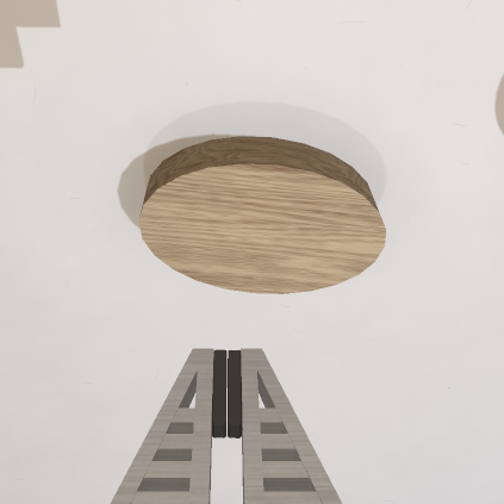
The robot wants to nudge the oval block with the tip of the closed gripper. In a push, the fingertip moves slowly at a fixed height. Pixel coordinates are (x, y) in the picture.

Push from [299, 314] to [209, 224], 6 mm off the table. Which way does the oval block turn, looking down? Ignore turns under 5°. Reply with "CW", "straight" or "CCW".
CW
